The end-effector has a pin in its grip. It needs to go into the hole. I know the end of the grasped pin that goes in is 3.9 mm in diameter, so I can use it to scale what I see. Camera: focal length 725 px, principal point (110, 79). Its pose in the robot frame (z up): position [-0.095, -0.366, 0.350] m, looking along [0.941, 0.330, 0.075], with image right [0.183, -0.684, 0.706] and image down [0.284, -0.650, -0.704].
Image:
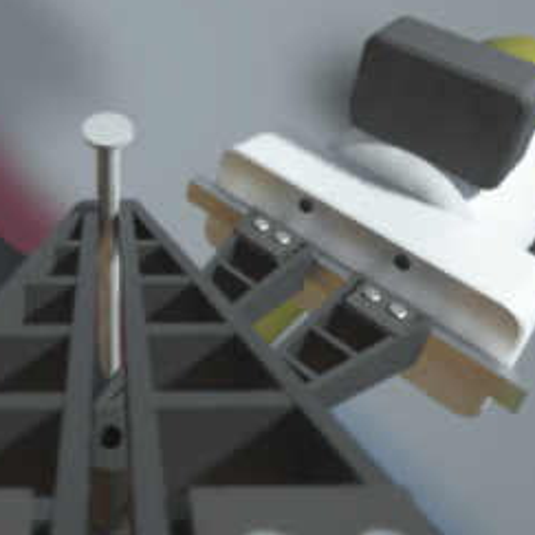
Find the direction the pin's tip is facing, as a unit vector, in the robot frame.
[0.79, -0.33, -0.52]
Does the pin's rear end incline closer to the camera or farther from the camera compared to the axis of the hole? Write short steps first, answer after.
If it were straight, the pin would be seen about 33° from end-on
It's seen about 31° from end-on
Its rear end leans 33 - 31 = 2° closer to the camera, so its tip points farther from the camera
Final answer: closer
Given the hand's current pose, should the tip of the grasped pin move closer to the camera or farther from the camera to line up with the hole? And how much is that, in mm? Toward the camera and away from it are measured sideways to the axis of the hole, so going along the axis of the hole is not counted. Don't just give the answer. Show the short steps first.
Tip at (109, 379), hole at (110, 436)
Gap along the axis ≈ 1.5 mm
Pushed straight in, it lands at (109, 382)
Its miss has a component of 53.8 px farther from the camera
Scale that way ≈ 4.18 px/mm
Offset = 53.8 / 4.18 = 12.9 mm
Final answer: closer, 12.9 mm
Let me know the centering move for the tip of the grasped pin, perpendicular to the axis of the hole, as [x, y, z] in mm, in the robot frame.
[-7.8, -8.4, -5.9]
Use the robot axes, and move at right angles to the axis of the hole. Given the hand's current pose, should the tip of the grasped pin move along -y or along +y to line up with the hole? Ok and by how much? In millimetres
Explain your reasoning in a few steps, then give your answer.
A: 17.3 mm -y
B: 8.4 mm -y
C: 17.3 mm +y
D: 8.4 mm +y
Move right ≈ -0.2 mm, along [0.19, -0.66, 0.73]
Move farther from the camera ≈ -12.9 mm, along [0.61, 0.66, 0.44]
y: -0.2 × -0.66 + -12.9 × 0.66 = -8.4 mm
Final answer: B
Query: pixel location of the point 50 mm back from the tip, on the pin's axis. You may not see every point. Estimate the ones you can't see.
(108, 233)
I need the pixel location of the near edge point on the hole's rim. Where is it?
(110, 448)
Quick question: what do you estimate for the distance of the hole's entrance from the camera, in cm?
17.7 cm
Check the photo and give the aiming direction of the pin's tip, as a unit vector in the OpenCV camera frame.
[0.00, 0.80, 0.60]
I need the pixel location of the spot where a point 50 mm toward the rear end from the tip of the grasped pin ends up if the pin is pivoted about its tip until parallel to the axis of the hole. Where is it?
(105, 227)
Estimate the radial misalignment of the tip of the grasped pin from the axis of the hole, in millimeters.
12.9 mm
